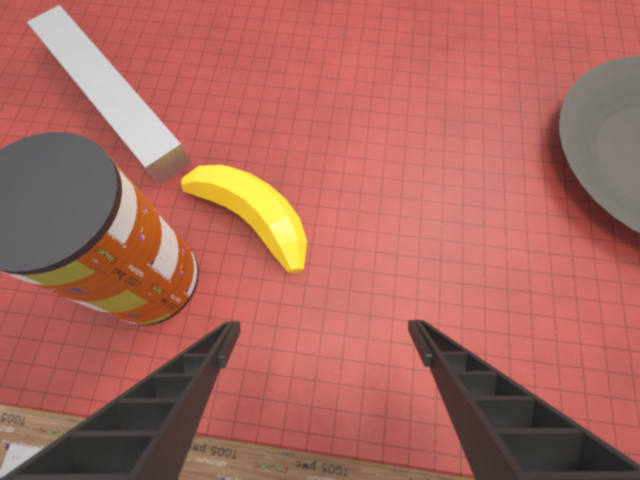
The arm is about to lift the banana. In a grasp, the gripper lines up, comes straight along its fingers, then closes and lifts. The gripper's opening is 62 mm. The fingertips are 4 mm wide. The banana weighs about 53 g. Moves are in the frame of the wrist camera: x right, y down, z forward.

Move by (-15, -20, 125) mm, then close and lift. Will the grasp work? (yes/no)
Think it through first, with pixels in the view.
Open fingertips: (253, 257) and (345, 256)
Their height above the table: 13 mm
Way in: clear.
The fingers overlap it by 3 mm from their tips.
They only catch its edge, so the first finger pushes it aside.
Answer: no

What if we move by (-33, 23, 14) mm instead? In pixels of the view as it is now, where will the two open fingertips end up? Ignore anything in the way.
(166, 376) and (318, 375)

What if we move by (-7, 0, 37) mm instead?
(241, 309) and (375, 308)

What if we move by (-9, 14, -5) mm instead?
(212, 370) and (385, 368)
